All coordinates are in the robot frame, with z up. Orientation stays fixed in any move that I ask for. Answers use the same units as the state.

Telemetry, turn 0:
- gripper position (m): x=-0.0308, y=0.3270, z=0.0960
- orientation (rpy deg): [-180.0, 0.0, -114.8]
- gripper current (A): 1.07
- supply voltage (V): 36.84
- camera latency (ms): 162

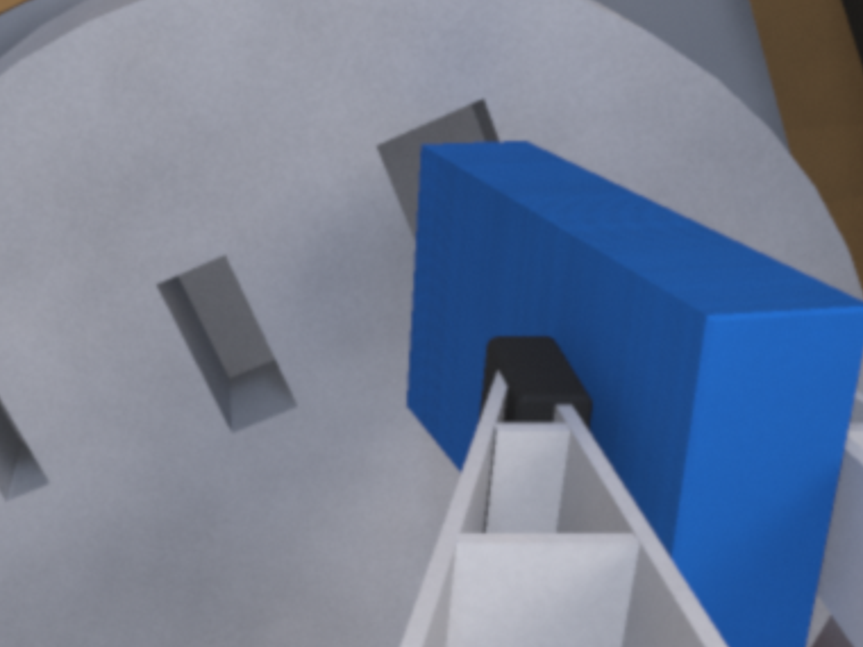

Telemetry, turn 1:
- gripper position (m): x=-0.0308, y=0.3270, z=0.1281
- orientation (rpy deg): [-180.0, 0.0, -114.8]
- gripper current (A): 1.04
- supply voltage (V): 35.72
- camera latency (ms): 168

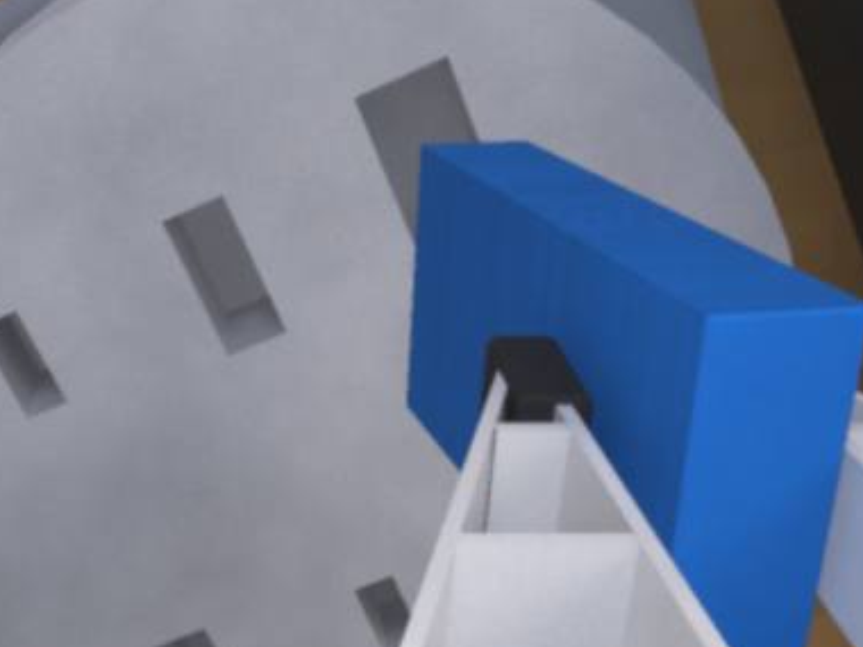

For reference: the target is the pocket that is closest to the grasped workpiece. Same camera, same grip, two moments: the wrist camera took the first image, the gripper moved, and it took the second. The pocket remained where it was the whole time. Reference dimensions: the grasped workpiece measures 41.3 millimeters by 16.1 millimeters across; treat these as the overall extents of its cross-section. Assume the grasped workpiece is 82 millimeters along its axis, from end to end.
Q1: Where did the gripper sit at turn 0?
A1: x=-0.0308, y=0.3270, z=0.0960
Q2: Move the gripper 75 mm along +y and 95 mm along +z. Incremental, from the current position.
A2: x=0.0000, y=0.0750, z=0.0950
